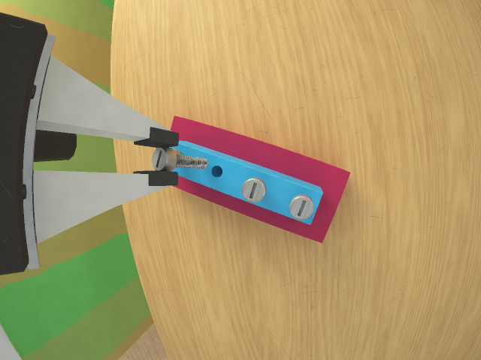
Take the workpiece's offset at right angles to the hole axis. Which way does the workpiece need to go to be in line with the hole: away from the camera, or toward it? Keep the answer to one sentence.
It needs to go toward the camera.
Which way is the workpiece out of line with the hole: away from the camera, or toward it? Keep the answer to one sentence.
It is out of line away from the camera.
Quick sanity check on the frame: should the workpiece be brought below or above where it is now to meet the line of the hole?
Below
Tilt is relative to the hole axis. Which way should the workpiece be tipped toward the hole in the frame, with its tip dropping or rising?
rising
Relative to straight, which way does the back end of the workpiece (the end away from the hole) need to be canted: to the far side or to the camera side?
Camera side
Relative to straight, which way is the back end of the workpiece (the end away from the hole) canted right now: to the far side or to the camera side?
Far side
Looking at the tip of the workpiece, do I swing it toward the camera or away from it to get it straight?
Away
